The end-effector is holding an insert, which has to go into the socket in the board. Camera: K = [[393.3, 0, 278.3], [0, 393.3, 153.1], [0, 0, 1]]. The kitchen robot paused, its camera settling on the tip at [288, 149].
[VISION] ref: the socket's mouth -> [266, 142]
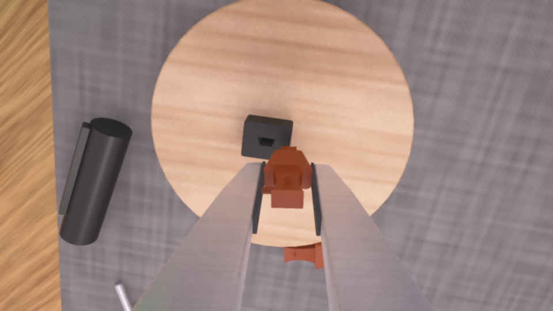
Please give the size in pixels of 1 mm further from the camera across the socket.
2.8
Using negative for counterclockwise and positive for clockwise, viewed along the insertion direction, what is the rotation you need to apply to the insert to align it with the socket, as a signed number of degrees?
+7°
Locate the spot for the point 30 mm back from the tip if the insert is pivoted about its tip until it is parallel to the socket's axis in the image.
[283, 189]
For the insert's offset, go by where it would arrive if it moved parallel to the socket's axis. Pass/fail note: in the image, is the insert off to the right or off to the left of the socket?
Off to the right
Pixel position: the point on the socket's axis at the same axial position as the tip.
[265, 144]
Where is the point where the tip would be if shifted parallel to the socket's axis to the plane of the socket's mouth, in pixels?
[288, 146]
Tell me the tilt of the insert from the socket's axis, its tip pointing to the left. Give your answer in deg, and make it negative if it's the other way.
2
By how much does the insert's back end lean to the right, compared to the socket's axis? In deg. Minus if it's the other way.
2
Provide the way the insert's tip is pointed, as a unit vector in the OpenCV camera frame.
[0.03, -0.36, 0.93]
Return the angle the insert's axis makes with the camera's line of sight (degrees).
20 deg
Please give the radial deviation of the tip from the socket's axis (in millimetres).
7.7 mm
